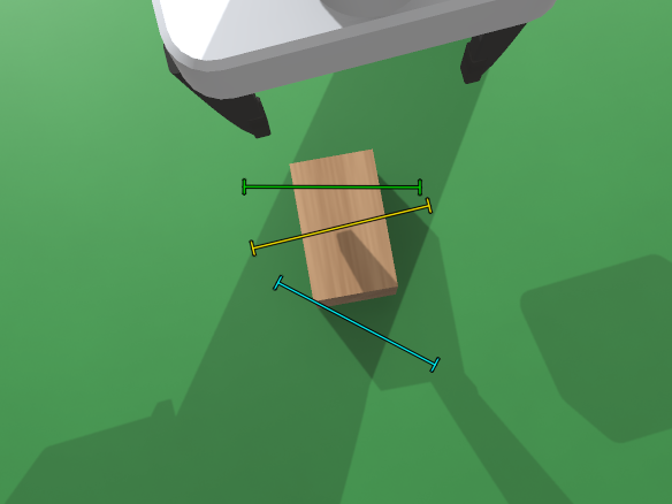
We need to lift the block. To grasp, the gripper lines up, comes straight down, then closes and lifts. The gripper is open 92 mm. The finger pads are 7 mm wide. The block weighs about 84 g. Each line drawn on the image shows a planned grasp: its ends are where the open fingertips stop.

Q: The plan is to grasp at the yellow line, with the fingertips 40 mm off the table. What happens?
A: It's held firmly, and lifts cleanly.
